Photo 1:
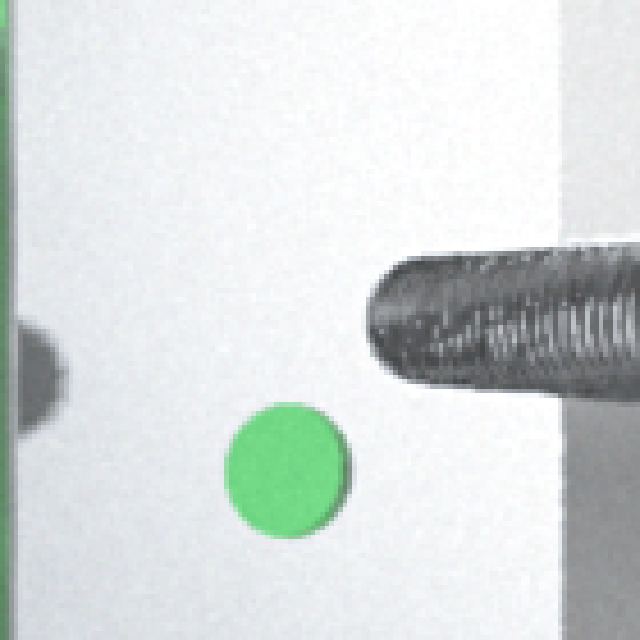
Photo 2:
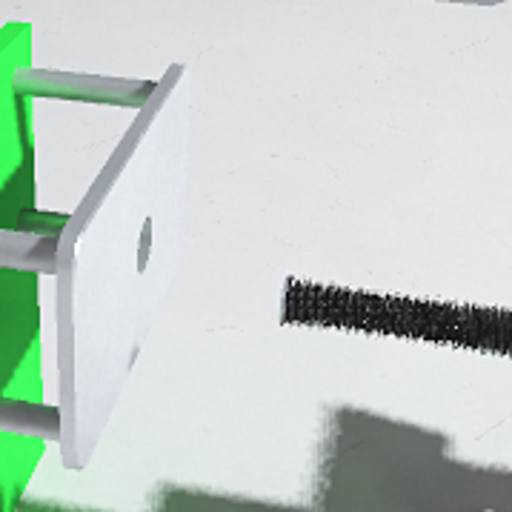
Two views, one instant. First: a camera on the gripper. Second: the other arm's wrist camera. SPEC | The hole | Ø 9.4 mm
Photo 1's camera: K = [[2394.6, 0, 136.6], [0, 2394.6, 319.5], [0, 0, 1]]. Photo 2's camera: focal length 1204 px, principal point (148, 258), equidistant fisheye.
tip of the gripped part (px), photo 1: (423, 320)
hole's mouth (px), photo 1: (289, 471)
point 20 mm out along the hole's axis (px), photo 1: (396, 491)
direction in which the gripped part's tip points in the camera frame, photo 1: [-0.26, 0.00, 0.97]
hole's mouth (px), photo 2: (144, 245)
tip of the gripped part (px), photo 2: (282, 299)
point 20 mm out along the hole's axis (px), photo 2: (270, 263)
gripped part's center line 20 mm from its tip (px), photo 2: (417, 319)
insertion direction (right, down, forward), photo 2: [-0.97, -0.14, 0.20]
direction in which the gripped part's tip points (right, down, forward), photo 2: [-0.97, -0.14, 0.20]
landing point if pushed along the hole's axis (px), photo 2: (127, 276)
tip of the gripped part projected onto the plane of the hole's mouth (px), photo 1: (294, 320)
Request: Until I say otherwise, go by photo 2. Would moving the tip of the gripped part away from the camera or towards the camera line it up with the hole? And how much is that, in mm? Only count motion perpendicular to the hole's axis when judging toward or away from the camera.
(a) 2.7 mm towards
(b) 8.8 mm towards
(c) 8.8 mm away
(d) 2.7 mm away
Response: c
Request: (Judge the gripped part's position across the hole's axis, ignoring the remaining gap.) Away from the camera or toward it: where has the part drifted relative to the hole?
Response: Toward it
